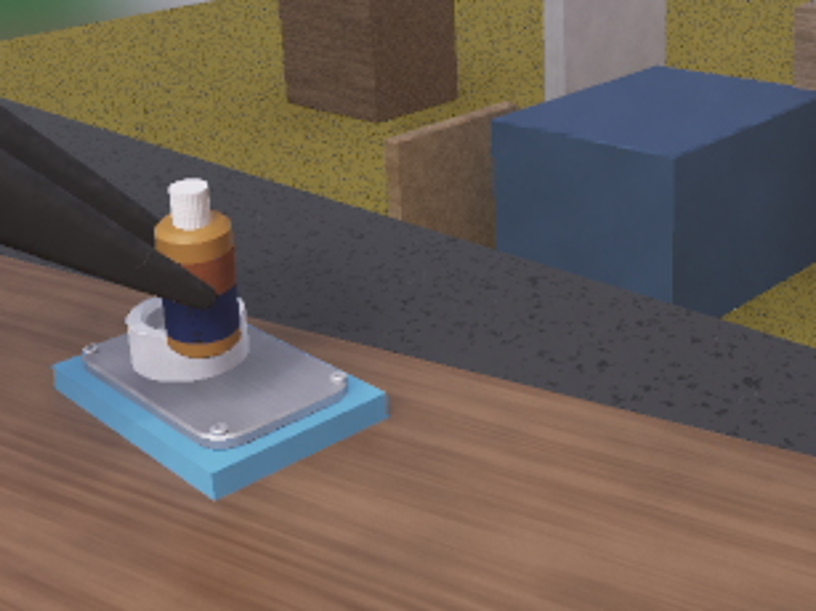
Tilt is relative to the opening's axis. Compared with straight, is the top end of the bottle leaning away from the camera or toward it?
Toward

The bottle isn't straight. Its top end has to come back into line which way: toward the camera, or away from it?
away

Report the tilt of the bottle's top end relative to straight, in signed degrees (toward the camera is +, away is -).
+5°

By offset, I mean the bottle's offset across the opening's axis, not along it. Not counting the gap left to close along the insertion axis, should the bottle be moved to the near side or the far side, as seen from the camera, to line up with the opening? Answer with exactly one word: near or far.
far

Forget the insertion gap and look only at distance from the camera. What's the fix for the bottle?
Move it away from the camera.

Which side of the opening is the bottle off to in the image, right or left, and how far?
Right, 5.3 mm

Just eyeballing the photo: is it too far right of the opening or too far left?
It's too far right.

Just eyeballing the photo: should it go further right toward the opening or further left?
It should go further left.
